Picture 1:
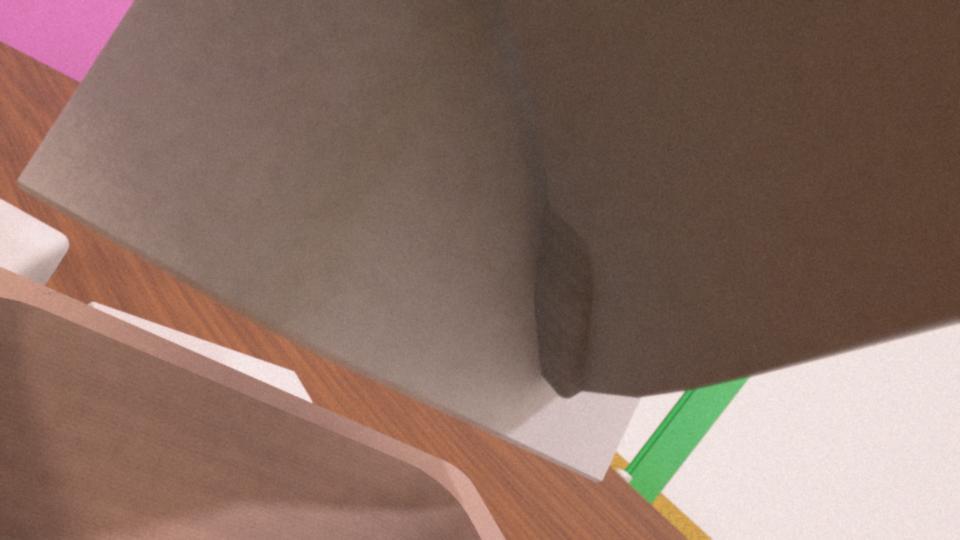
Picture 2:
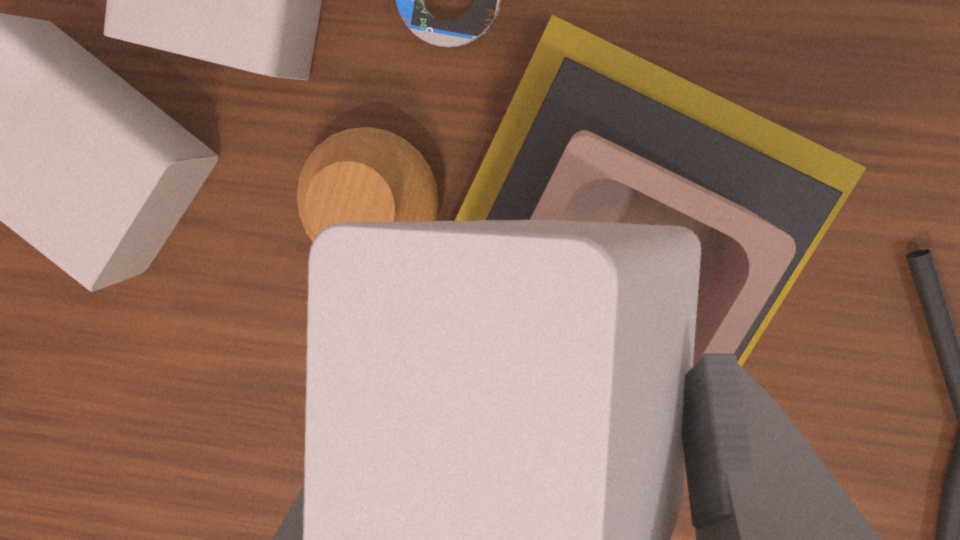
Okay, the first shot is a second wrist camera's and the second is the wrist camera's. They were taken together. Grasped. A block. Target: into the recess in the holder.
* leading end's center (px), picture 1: [365, 363]
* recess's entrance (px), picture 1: [271, 505]
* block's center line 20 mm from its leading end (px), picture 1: [465, 178]
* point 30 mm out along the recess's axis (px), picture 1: [453, 248]
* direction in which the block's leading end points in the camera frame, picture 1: [-0.46, 0.88, -0.15]
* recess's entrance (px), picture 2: [603, 338]
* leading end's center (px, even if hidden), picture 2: [603, 366]
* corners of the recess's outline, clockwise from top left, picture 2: [587, 165], [764, 253], [617, 495], [459, 414]
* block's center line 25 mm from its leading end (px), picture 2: [569, 395]
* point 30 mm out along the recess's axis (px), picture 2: [607, 389]
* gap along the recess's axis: 17 mm
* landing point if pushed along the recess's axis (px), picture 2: [601, 340]
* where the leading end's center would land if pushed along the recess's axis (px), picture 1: [266, 503]
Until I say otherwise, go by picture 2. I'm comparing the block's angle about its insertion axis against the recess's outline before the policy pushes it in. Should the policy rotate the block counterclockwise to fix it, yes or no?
No.
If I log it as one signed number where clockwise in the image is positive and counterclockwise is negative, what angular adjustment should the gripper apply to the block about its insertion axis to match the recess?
25°
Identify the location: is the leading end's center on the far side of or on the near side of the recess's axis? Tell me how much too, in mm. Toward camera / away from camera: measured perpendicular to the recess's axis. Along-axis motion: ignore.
0 mm
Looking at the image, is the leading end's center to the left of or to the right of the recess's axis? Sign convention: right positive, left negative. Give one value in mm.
0
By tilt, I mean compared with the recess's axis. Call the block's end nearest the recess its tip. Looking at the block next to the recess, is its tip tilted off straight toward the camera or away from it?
Its tip is tilted off away from the camera.
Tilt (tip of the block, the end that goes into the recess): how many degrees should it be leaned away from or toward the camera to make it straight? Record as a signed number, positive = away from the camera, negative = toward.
-9°
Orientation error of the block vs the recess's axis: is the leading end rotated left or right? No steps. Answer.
right
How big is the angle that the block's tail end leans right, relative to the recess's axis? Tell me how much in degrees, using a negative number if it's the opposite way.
-14
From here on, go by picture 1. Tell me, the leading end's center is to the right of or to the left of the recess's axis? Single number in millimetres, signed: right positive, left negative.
0
